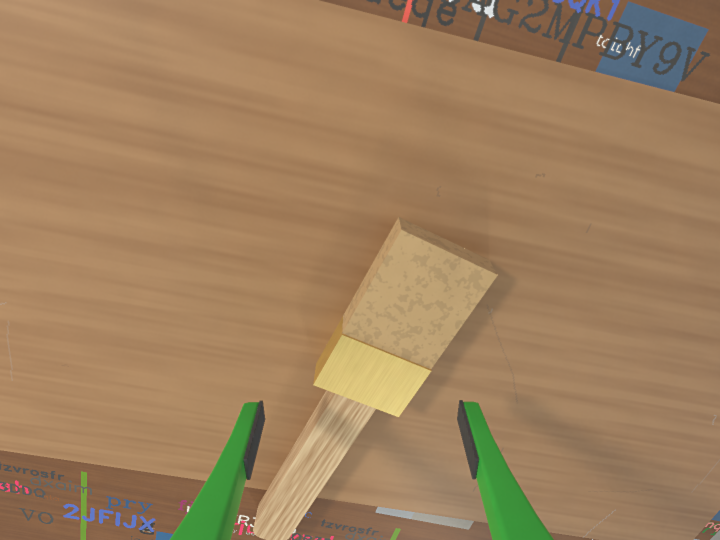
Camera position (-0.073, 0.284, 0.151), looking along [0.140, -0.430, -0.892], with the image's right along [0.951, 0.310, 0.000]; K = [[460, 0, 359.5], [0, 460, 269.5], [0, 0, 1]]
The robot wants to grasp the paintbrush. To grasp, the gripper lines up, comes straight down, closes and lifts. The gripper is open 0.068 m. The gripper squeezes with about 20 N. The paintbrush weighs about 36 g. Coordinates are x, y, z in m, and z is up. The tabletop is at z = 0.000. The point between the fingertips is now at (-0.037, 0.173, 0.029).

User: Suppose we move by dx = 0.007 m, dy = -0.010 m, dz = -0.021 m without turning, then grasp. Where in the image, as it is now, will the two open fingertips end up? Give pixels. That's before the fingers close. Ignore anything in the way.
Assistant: (285, 393) and (453, 392)

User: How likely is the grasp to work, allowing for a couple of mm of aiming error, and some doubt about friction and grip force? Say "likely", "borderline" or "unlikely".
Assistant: likely

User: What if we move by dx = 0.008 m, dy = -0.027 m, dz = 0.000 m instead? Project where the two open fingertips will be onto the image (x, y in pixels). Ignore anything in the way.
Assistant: (269, 464) and (448, 464)

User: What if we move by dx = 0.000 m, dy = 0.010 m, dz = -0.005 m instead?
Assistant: (273, 378) and (467, 377)

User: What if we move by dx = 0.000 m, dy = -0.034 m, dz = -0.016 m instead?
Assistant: (253, 439) and (417, 439)
